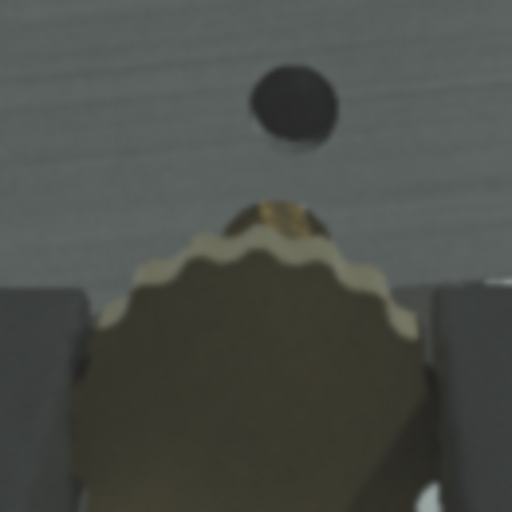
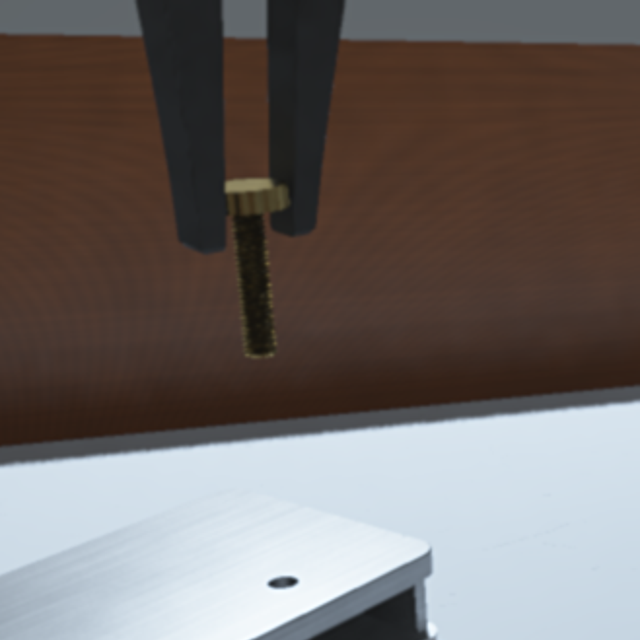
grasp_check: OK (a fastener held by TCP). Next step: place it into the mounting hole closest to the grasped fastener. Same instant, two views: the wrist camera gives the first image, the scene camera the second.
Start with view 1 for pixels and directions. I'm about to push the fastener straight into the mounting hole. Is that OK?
Yes. It's lined up and straight, so guide it straight in.
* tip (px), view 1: (275, 256)
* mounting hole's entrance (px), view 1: (293, 109)
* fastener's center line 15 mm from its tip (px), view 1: (266, 334)
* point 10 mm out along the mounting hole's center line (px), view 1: (290, 135)
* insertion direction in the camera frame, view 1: [0.03, -0.09, 1.00]
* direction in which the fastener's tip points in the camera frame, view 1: [0.03, -0.10, 0.99]
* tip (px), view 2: (260, 353)
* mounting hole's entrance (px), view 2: (283, 582)
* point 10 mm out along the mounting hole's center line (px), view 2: (278, 533)
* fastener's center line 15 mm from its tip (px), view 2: (252, 270)
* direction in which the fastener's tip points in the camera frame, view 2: [0.05, 0.94, 0.34]
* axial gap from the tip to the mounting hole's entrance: 44 mm
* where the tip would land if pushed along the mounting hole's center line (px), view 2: (282, 582)
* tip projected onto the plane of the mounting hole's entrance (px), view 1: (292, 109)
